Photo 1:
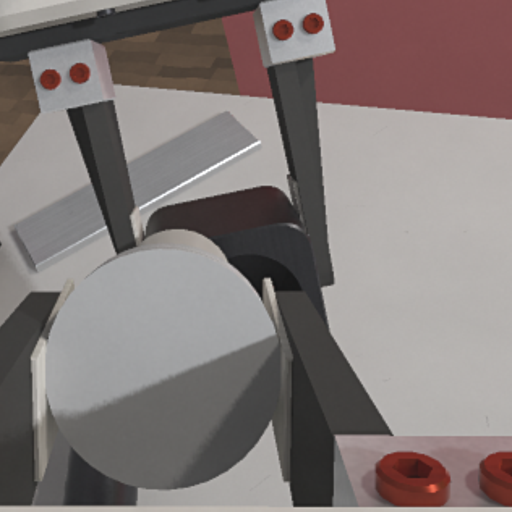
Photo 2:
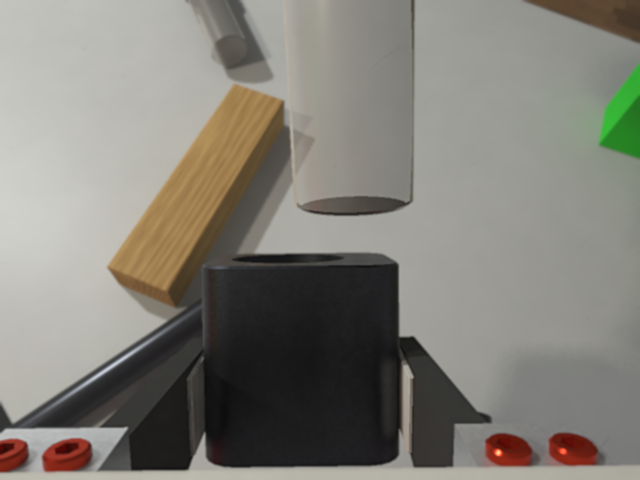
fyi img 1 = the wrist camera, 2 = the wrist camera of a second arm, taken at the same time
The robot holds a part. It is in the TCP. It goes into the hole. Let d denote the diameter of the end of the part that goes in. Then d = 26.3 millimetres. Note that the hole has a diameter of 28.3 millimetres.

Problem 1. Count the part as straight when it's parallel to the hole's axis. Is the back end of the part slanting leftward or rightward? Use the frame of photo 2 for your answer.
It slants leftward.
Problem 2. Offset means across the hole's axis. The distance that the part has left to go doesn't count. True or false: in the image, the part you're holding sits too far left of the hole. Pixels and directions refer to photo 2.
False
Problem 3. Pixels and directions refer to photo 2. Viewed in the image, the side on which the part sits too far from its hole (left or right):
Right
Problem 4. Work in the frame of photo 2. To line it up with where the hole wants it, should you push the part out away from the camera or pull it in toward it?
Push out
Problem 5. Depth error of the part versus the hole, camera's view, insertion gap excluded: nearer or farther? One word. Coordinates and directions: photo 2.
nearer
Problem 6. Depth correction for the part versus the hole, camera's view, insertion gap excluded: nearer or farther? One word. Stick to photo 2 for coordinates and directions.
farther
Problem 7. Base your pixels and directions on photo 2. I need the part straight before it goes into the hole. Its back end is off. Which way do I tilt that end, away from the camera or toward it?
Away from the camera.
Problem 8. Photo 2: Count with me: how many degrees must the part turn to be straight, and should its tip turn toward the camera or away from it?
12 degrees, toward the camera.
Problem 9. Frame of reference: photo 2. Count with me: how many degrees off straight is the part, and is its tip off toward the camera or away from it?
12 degrees, away from the camera.
